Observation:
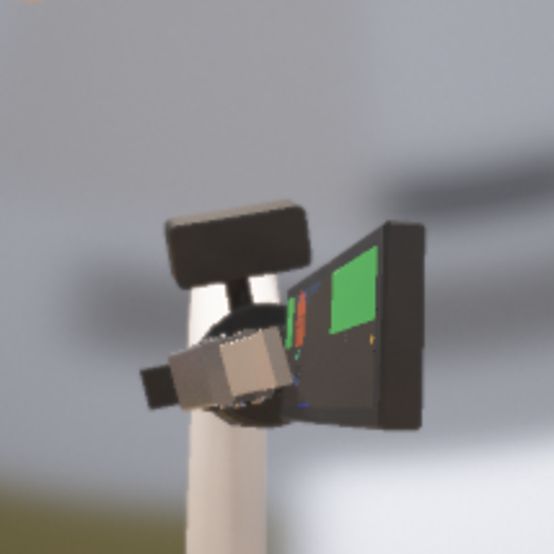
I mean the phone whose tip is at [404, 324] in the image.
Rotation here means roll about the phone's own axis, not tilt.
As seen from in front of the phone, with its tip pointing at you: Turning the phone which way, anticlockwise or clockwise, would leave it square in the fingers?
anticlockwise
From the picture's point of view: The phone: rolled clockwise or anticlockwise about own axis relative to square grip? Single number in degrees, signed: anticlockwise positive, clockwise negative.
-18.7
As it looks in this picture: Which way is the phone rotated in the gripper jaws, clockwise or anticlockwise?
clockwise
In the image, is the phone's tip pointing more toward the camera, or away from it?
toward
